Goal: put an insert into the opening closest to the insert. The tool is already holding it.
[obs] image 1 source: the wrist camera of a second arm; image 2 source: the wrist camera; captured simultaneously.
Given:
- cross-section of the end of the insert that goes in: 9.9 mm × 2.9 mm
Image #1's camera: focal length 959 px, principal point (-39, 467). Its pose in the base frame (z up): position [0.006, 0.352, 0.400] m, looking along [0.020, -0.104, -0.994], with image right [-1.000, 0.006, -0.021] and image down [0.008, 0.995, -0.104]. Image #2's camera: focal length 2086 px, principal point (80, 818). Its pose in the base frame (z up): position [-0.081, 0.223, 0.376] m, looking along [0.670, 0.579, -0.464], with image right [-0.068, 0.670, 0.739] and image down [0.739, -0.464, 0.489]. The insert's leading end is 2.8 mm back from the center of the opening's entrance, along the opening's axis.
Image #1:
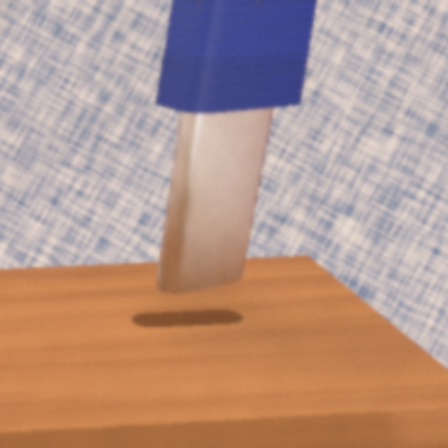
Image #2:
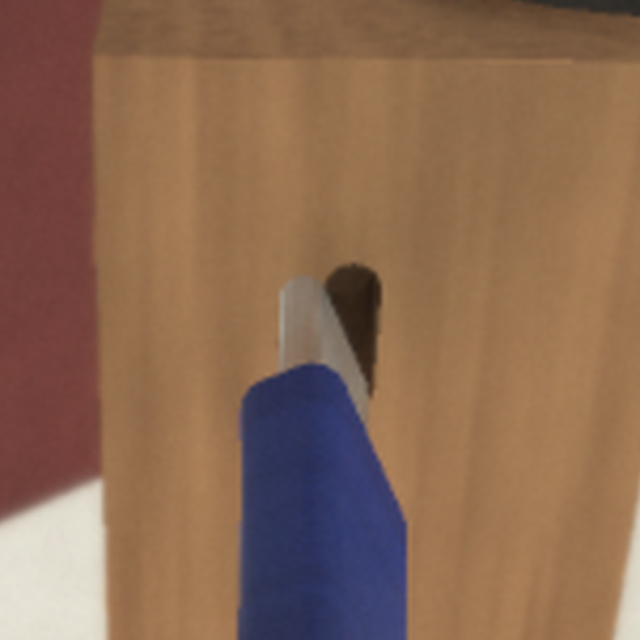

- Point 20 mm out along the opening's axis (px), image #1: (211, 97)
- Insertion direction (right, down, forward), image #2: [0.09, -0.66, 0.74]
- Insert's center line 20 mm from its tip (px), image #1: (236, 58)
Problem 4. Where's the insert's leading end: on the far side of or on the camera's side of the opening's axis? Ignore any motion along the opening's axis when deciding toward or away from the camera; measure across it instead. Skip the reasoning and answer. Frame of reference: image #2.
Camera's side
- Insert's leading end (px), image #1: (199, 283)
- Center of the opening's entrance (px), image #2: (349, 339)
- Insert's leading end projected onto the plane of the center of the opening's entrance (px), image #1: (196, 311)
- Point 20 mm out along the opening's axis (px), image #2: (349, 509)
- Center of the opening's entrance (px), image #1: (187, 318)
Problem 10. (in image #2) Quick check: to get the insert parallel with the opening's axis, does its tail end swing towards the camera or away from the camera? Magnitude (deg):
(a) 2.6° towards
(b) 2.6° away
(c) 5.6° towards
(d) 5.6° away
b
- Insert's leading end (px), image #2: (324, 341)
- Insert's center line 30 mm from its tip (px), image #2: (324, 598)
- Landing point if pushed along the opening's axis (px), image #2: (324, 319)
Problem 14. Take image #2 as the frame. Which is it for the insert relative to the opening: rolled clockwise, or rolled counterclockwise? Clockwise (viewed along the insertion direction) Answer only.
Counterclockwise
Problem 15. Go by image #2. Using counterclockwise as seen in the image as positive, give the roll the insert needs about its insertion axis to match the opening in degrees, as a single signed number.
-24.8
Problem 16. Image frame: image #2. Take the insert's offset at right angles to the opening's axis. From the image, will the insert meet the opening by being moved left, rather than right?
No
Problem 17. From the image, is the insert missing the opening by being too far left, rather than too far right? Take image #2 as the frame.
Yes
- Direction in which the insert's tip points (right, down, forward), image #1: [-0.03, 0.86, 0.51]
